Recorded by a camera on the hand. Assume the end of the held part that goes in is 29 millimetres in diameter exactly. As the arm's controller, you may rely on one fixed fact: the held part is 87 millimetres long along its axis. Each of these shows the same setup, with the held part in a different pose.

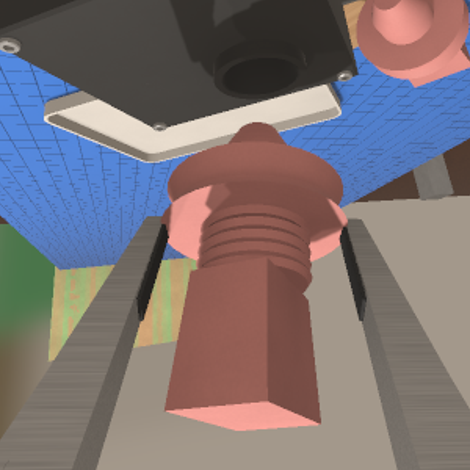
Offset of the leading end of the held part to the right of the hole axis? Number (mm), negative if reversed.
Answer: -3.8
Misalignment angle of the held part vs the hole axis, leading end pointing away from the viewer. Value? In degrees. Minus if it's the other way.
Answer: 18.7
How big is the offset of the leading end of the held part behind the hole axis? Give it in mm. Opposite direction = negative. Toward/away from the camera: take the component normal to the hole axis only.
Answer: 1.0
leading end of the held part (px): [257, 135]
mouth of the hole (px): [261, 78]

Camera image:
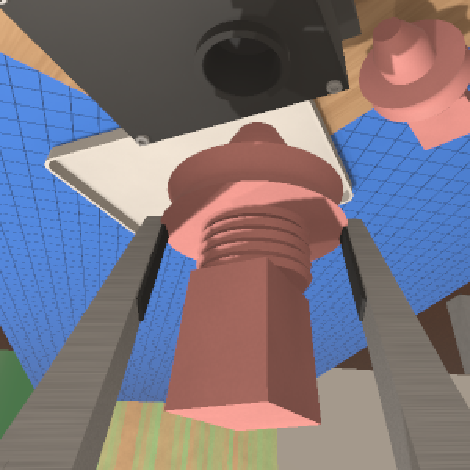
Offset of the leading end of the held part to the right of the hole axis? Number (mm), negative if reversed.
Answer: 6.9
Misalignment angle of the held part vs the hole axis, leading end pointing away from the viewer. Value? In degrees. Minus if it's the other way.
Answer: 0.0
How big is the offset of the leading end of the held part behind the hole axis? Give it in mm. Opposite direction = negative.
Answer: 13.7
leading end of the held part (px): [257, 135]
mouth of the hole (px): [242, 69]
